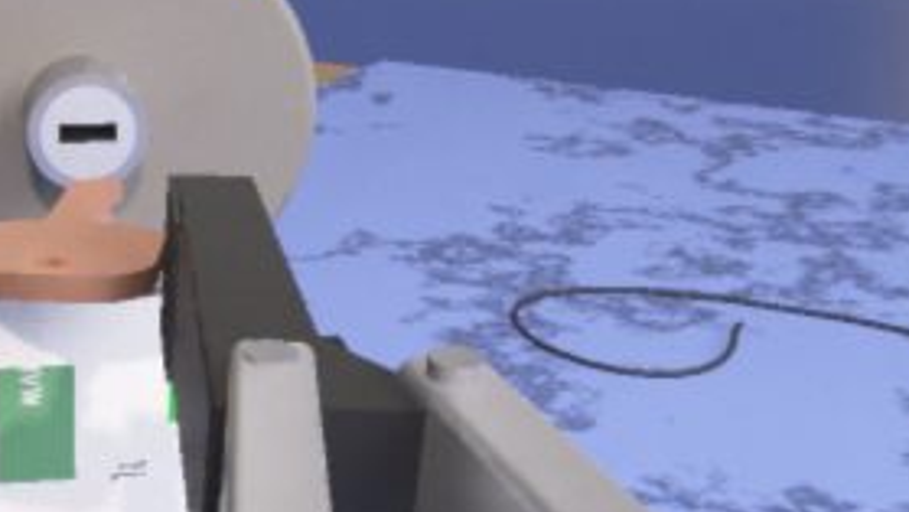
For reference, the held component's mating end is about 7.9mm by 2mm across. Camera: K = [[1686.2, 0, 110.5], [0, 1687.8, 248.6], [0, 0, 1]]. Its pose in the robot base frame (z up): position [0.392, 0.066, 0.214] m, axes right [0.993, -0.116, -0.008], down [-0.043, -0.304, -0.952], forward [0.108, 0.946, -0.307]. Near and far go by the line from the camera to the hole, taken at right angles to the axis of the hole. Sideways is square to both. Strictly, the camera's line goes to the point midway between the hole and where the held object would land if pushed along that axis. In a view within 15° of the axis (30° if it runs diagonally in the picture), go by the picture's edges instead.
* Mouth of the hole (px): (87, 133)
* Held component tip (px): (104, 185)
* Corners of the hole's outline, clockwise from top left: (57, 124), (117, 122), (117, 141), (58, 143)
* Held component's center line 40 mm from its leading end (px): (55, 267)
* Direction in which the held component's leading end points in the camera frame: [0.13, -0.26, 0.96]
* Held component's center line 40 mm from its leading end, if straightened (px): (145, 282)
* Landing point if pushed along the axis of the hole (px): (87, 144)

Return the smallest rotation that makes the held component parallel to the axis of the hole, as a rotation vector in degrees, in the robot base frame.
[3, 0, 14]

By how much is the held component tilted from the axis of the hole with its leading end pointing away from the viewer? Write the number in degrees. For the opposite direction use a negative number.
+8

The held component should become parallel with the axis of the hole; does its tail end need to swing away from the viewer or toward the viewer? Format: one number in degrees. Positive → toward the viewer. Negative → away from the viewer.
-8

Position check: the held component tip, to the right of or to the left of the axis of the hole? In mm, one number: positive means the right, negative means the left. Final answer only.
-1

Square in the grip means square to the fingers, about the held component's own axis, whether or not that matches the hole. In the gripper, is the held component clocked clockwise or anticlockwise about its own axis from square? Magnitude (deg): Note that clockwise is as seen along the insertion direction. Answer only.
Anticlockwise, 2°

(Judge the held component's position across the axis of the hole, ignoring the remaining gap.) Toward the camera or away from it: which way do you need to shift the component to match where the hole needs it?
Toward

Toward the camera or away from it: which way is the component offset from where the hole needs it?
Away

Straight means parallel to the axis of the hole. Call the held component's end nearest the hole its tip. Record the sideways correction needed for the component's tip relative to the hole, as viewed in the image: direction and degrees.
Left, 12°

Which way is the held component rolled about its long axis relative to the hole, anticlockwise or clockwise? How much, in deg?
Clockwise, 1°

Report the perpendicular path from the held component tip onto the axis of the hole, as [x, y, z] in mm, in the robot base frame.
[0.1, 0.0, 1.6]
